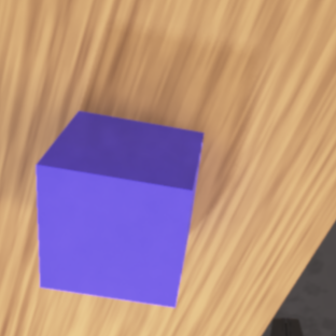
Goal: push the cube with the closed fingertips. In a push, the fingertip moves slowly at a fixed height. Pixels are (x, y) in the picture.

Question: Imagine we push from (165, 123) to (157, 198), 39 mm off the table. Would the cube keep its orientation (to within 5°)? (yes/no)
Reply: no
